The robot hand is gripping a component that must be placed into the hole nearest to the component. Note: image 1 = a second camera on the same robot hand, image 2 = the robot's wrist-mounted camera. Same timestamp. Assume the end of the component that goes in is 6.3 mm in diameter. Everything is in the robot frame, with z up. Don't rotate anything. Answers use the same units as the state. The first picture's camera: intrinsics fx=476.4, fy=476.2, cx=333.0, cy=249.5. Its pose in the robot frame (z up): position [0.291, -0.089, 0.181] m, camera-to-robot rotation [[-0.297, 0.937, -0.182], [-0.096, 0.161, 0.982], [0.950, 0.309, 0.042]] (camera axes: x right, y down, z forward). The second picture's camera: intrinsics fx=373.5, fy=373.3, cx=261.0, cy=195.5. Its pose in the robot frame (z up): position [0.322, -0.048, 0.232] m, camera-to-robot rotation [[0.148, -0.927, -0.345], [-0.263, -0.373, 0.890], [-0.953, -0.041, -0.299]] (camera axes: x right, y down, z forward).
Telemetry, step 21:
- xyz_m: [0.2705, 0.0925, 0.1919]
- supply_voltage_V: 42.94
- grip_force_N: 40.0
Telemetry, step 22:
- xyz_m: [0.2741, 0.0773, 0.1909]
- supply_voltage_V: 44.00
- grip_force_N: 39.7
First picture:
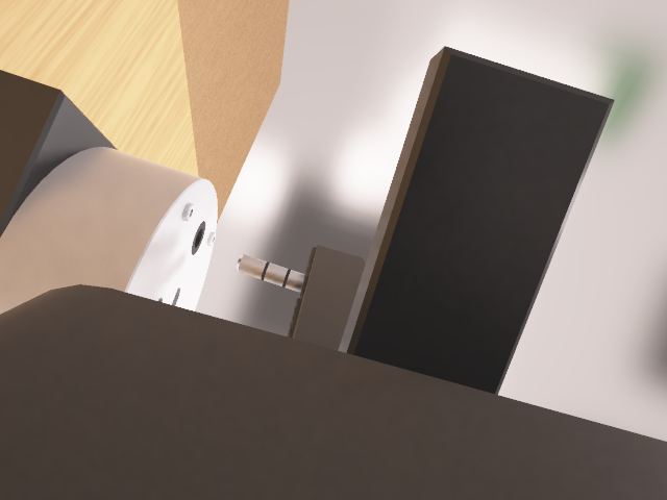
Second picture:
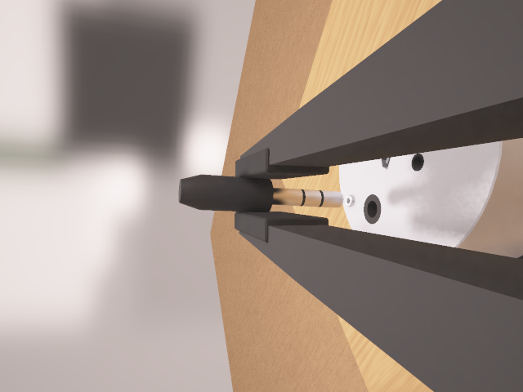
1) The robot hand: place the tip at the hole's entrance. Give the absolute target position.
[0.2704, 0.0778, 0.1755]
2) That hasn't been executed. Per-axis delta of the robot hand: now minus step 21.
[0.0036, -0.0152, -0.0010]
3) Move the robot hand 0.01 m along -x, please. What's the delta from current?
[-0.0100, 0.0000, 0.0000]
